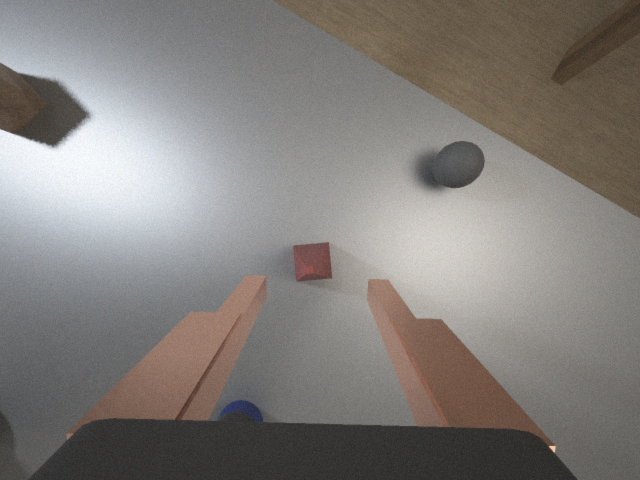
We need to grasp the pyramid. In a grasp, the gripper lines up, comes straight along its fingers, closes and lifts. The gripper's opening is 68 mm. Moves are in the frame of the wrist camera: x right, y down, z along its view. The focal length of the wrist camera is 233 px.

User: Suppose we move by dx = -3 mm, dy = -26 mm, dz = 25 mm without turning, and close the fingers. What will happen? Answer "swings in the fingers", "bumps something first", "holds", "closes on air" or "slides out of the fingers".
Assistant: holds

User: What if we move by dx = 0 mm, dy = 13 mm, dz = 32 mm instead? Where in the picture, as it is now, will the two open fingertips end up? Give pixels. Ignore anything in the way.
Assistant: [275, 293] and [359, 296]

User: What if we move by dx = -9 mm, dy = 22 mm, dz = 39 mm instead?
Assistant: [267, 302] and [347, 305]
